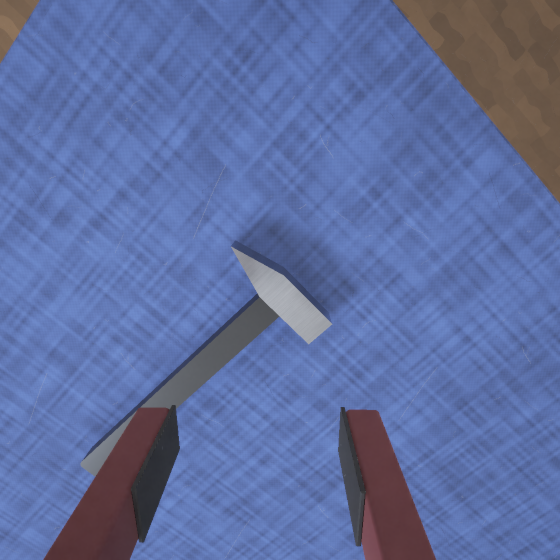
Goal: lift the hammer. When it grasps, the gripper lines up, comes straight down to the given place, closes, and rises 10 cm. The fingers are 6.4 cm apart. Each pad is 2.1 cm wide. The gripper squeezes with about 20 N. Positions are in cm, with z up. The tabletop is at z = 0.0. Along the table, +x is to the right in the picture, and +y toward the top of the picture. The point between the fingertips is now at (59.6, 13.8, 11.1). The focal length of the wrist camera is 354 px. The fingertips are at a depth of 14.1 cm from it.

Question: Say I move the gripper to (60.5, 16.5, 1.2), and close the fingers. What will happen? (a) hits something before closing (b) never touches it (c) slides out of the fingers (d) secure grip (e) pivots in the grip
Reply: d

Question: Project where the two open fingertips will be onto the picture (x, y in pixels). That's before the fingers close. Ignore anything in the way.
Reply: (232, 285) and (332, 286)

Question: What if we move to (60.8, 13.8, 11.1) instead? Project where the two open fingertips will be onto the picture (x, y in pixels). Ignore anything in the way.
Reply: (208, 426) and (369, 428)

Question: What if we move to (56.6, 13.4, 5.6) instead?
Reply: (154, 363) and (269, 364)

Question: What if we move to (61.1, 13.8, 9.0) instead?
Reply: (224, 396) and (365, 397)

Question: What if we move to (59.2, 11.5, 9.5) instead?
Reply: (185, 444) and (324, 446)

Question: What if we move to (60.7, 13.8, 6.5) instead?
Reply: (225, 366) and (348, 367)

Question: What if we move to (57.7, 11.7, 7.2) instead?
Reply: (166, 407) and (289, 409)

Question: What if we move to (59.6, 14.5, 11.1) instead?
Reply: (176, 412) and (339, 413)
